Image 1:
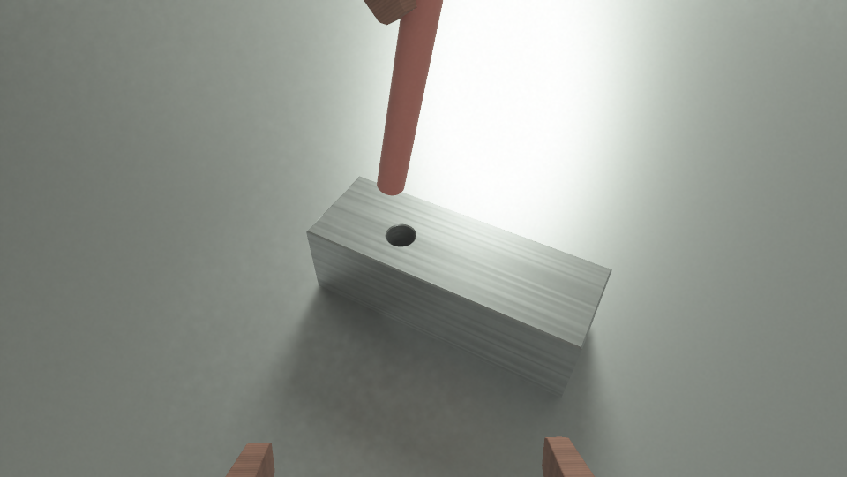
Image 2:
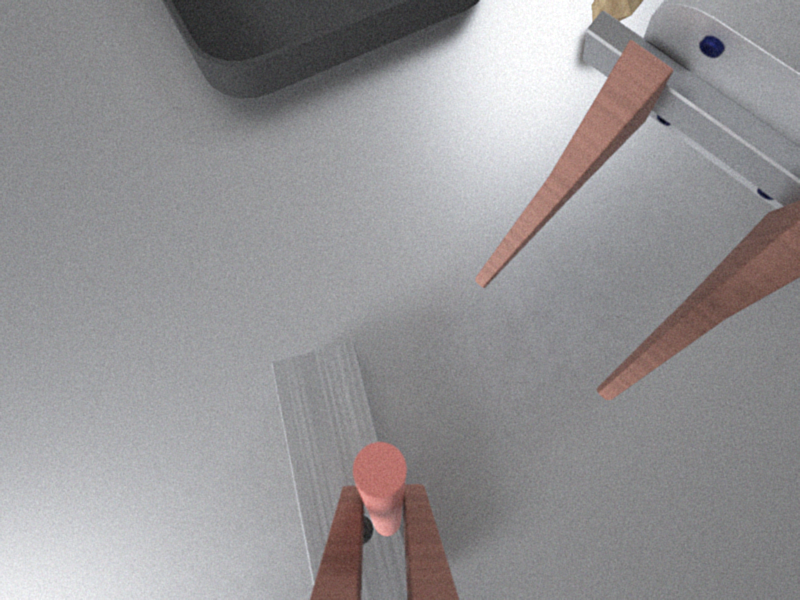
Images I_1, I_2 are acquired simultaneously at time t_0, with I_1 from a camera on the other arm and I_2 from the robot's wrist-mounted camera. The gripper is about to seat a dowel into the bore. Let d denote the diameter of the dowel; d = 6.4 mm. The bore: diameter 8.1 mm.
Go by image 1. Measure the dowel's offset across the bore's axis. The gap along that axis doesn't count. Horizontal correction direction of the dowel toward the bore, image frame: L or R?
R
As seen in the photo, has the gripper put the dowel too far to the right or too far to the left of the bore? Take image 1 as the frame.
It has put it too far to the left.
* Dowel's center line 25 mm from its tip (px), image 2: x=385, y=509
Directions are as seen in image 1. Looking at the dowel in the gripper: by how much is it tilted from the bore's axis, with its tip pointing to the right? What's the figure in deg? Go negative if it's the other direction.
-9
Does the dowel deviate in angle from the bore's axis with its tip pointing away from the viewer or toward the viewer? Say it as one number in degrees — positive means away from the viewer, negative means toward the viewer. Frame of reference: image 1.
8
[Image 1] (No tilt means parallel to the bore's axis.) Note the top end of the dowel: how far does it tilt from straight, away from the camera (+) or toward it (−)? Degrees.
-8°
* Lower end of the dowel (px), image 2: x=387, y=521
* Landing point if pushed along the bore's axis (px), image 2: x=386, y=509
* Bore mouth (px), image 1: x=400, y=235
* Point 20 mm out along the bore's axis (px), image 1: x=398, y=180
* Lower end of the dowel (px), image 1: x=390, y=184
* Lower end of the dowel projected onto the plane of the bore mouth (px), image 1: x=394, y=260
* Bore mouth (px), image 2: x=359, y=529
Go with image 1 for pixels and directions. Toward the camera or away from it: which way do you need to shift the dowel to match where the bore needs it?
Away
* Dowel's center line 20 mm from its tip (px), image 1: x=402, y=117
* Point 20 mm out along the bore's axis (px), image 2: x=356, y=541
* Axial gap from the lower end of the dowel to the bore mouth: 27 mm
